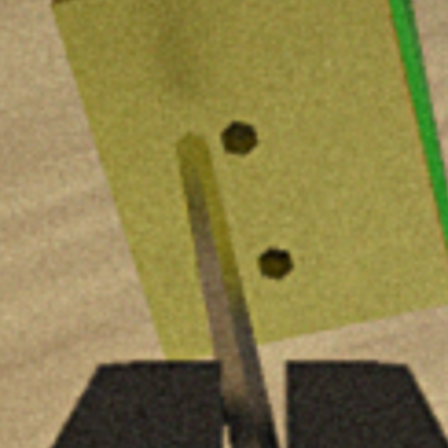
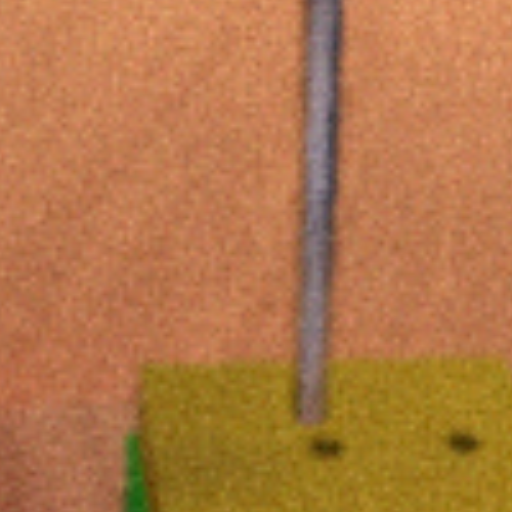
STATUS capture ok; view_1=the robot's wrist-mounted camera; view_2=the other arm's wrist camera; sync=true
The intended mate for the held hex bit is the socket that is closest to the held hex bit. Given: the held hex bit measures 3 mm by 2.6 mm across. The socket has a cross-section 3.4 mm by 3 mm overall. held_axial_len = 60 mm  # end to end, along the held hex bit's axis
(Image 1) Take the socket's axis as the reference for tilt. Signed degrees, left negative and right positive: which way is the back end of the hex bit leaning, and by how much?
+6.8°

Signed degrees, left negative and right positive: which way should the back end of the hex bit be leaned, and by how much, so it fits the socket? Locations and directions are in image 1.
-6.8°

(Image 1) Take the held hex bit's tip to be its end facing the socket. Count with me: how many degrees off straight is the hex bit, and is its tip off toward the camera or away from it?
3.6 degrees, away from the camera.

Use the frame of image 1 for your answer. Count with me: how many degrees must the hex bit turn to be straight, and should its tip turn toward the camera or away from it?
3.6 degrees, toward the camera.

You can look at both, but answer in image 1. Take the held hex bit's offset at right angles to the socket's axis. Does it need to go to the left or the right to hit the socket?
right

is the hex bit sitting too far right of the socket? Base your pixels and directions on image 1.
no

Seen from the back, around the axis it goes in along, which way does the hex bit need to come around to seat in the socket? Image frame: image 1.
Counterclockwise

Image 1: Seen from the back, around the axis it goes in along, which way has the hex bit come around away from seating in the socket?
Clockwise

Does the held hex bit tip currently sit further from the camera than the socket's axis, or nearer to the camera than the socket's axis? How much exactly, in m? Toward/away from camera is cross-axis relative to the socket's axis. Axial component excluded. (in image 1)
Nearer, 0.001 m

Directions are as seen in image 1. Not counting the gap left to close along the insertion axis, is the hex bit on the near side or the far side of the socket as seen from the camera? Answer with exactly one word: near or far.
near
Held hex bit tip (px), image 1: [191, 149]
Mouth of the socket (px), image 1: [239, 138]
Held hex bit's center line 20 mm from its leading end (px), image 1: [213, 254]
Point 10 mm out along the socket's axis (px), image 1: [236, 191]
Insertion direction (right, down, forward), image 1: [0.00, -0.44, 0.90]
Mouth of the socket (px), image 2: [326, 447]
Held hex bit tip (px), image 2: [310, 419]
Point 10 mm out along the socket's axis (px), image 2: [334, 347]
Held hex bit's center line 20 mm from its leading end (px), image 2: [317, 187]
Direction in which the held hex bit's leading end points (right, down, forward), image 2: [-0.03, 0.90, 0.43]
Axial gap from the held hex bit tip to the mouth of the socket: 0.005 m
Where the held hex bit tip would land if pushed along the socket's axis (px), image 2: [306, 470]
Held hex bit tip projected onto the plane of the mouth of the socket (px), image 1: [194, 123]

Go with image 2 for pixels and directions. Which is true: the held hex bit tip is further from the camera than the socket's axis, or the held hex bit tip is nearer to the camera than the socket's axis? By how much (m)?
Nearer, 0.004 m

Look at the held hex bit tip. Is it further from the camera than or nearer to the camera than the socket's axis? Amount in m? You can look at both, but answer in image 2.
Nearer, 0.004 m
